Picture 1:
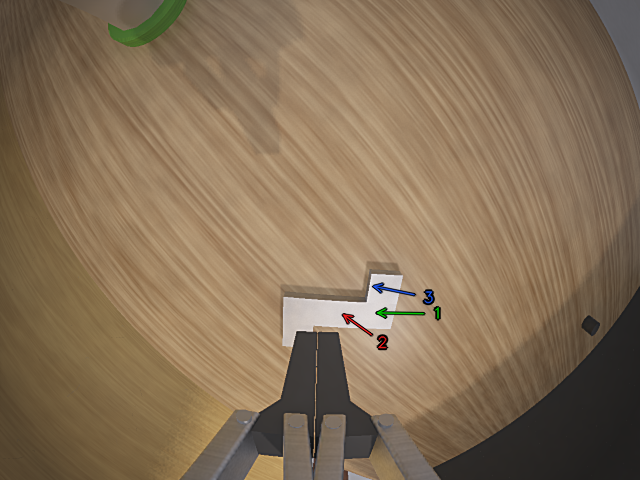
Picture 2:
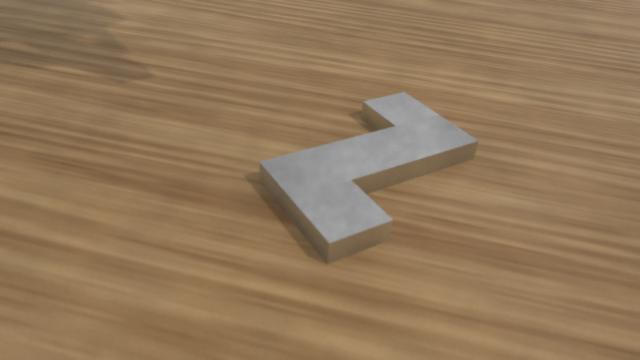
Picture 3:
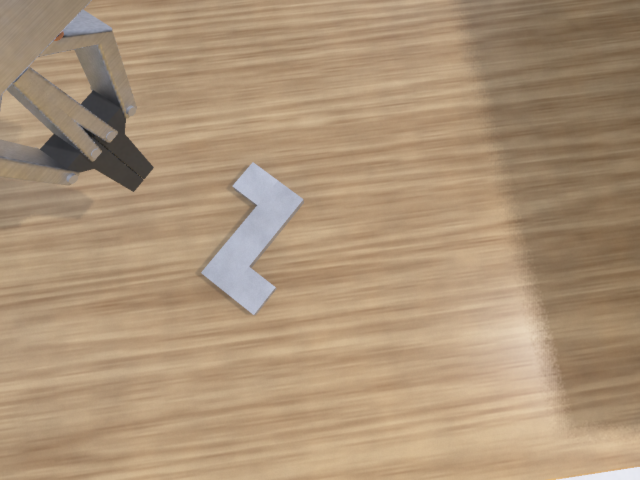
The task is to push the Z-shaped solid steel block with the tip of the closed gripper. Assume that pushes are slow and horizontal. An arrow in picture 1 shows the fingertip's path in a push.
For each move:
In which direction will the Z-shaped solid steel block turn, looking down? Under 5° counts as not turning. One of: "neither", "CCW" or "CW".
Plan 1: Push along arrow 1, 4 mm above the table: neither
